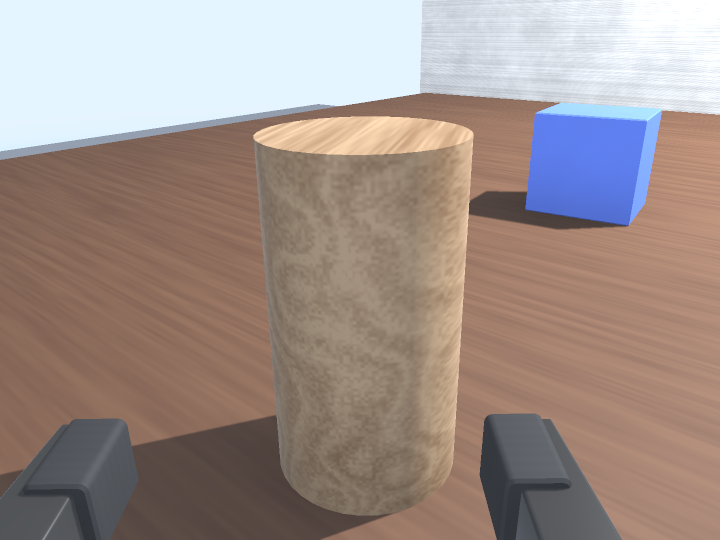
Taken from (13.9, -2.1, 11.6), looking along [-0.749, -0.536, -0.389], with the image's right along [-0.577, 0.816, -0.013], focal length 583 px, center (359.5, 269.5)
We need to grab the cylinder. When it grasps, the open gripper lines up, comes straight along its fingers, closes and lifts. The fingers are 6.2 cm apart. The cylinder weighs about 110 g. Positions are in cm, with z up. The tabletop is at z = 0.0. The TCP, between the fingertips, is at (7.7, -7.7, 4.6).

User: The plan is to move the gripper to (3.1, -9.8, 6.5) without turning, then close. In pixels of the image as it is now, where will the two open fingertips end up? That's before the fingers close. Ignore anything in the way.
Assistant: (234, 252) and (489, 249)

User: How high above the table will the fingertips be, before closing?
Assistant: 6.5 cm

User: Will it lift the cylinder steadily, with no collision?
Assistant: Yes.
